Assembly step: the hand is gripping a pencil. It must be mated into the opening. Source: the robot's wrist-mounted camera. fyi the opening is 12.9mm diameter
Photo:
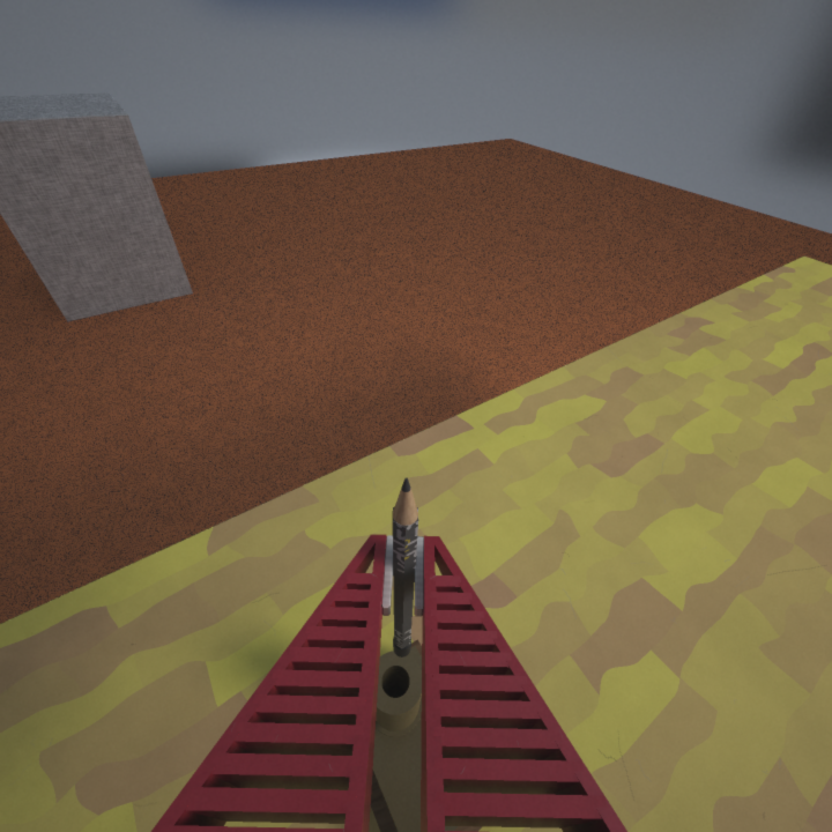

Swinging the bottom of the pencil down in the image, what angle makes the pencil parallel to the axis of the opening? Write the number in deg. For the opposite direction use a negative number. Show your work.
Bottom at (402, 648)
50 mm back along its center line: (403, 594)
If it were straight, that would be at (404, 594)
The difference has a component of 0.1 px down in the image
At about 3.25 px/mm, that's 0.1 / 3.25 = 0.0 mm
Its rear end leans asin(0.0 / 50) = 0° that way
So: 0

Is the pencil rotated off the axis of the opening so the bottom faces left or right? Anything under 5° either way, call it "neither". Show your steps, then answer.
Bottom at (402, 648)
50 mm back along its center line: (403, 594)
If it were straight, that would be at (404, 594)
The difference has a component of 1.0 px left
At about 3.23 px/mm, that's 1.0 / 3.23 = 0.3 mm
Its rear end leans asin(0.3 / 50) = 0° that way
So: neither

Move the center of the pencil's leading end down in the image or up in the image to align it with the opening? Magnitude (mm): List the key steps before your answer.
Bottom at (402, 648), opening at (395, 681)
Gap along the axis ≈ 40.4 mm
Pushed straight in, it lands at (400, 677)
Its miss has a component of 4.2 px up in the image
Scale that way ≈ 2.51 px/mm
Offset = 4.2 / 2.51 = 1.7 mm
So: 1.7 mm down

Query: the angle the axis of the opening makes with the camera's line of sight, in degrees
13
